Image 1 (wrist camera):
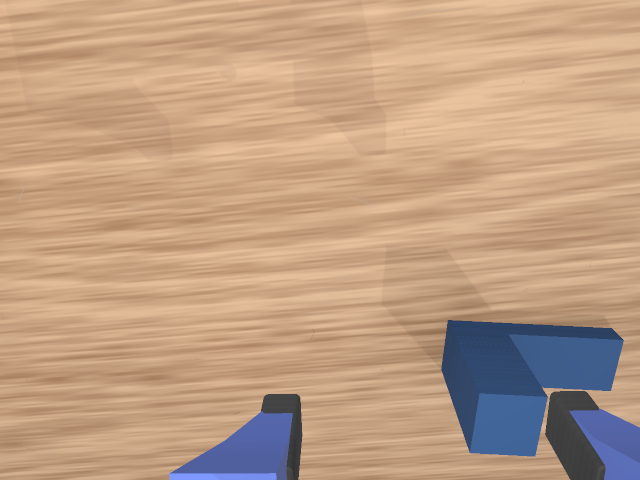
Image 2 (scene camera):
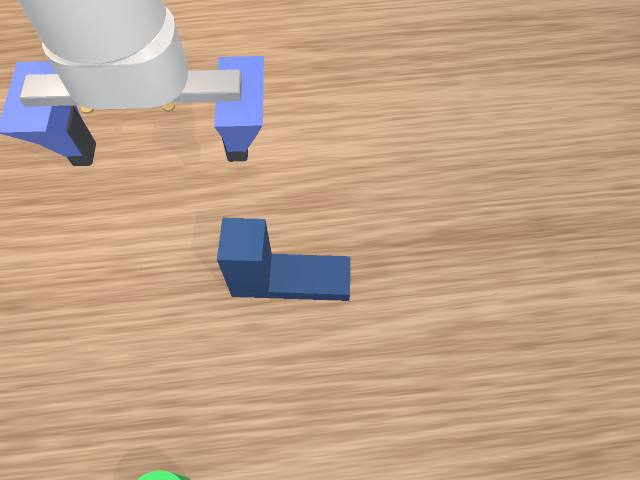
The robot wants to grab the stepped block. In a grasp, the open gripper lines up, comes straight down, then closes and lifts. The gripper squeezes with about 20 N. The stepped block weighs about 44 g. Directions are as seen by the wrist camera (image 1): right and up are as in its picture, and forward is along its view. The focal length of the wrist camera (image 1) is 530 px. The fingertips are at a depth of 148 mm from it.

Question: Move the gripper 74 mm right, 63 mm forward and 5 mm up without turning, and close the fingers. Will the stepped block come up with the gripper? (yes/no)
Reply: no

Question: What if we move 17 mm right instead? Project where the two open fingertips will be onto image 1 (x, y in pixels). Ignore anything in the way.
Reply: (363, 416) and (610, 414)

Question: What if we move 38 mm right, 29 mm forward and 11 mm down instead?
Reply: (418, 420) and (624, 418)

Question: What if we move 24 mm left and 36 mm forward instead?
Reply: (234, 381) and (431, 379)
